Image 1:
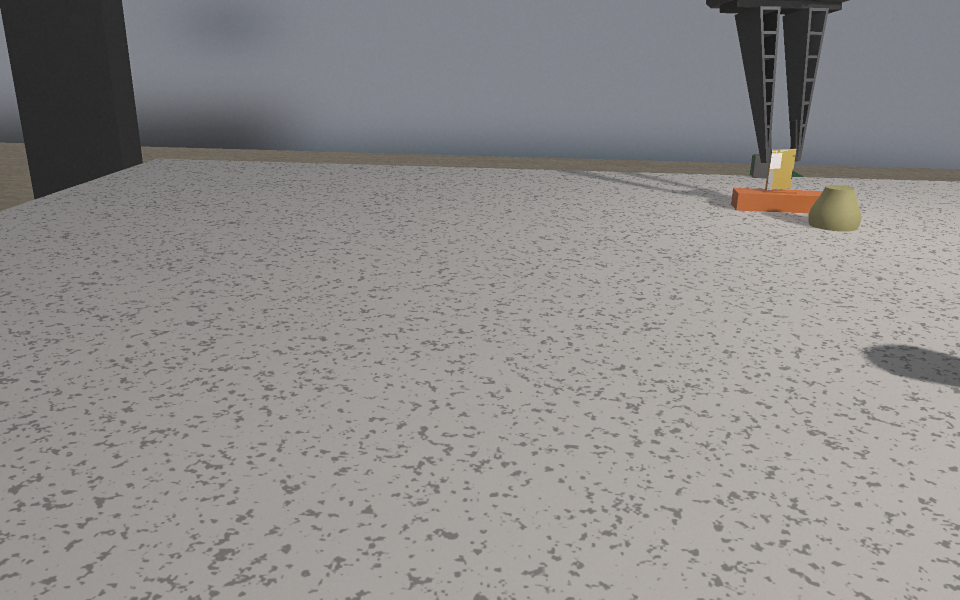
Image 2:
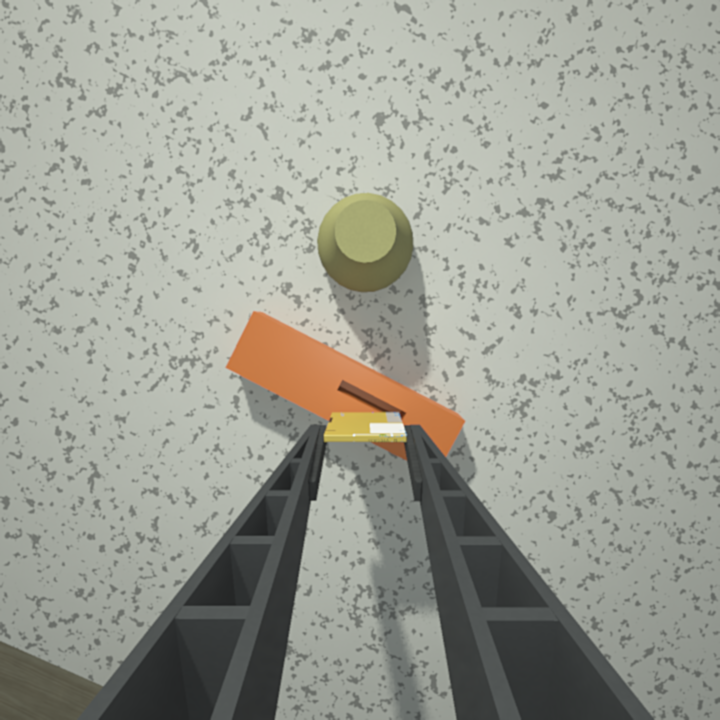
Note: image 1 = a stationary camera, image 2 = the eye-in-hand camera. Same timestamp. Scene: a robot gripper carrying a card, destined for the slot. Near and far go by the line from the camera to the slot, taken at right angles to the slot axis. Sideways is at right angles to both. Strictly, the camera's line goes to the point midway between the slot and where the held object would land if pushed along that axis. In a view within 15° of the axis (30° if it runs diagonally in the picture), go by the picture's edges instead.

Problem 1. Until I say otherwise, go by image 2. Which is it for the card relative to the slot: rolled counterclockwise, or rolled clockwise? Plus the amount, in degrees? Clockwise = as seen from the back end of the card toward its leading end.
28° counterclockwise
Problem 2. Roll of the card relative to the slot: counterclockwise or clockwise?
Counterclockwise
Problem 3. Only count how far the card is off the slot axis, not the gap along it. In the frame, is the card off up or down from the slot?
down
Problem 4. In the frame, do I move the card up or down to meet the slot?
up
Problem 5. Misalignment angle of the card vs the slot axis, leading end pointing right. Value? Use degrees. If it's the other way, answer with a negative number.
0
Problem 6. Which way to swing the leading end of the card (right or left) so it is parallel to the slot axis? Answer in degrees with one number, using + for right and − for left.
0
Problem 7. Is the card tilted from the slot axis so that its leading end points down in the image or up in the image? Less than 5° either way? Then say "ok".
ok
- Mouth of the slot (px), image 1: (779, 192)
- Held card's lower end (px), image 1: (777, 189)
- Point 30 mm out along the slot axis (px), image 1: (784, 154)
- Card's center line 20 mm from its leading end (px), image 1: (781, 164)
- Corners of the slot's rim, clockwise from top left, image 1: (761, 191), (795, 192), (797, 193), (763, 192)
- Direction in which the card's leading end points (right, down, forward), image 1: [-0.01, 0.95, 0.33]
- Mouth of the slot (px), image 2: (371, 401)
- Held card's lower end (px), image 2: (365, 415)
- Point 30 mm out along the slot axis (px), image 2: (373, 418)
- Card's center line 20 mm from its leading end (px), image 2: (365, 428)
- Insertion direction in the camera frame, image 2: [0.01, -0.08, 1.00]
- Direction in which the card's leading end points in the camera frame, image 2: [0.01, -0.09, 1.00]
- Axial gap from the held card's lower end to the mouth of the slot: 1.6 mm
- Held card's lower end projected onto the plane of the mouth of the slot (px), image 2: (365, 414)
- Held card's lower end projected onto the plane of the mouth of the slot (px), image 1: (777, 191)
